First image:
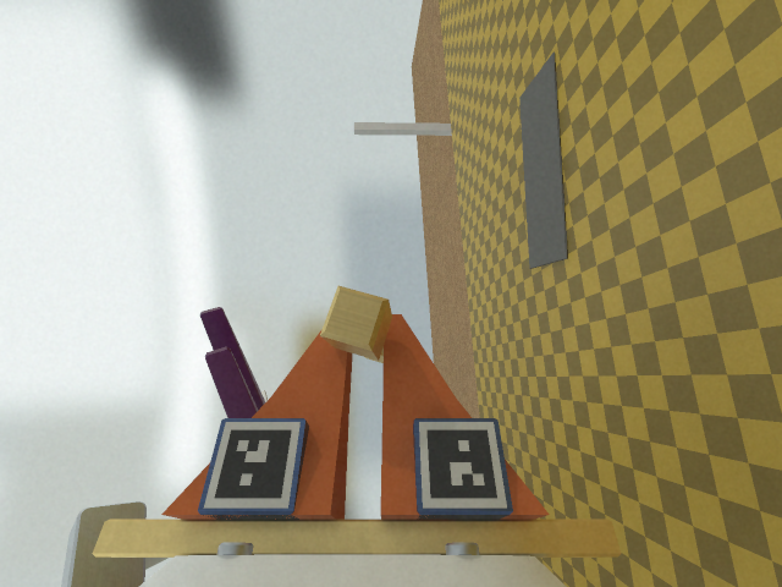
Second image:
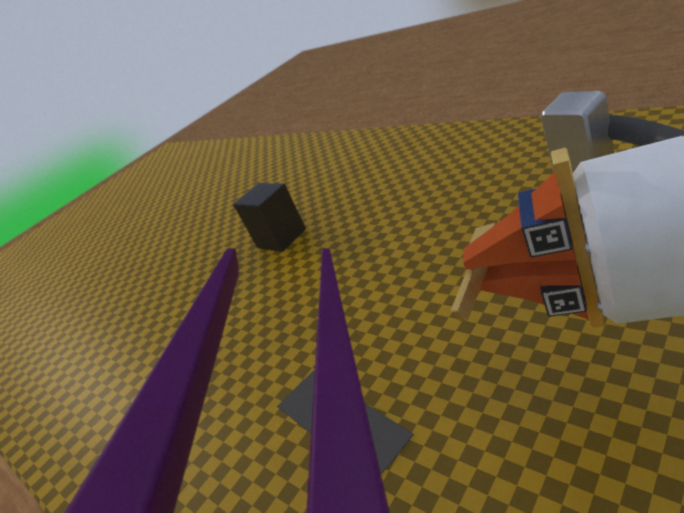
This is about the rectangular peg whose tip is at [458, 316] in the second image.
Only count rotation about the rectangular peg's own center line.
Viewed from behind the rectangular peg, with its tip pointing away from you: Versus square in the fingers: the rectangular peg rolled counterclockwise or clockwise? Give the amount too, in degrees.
17° clockwise

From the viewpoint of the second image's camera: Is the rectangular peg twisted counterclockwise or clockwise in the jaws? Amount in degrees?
17° counterclockwise

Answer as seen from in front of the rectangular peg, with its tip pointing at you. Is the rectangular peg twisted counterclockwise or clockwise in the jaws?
counterclockwise
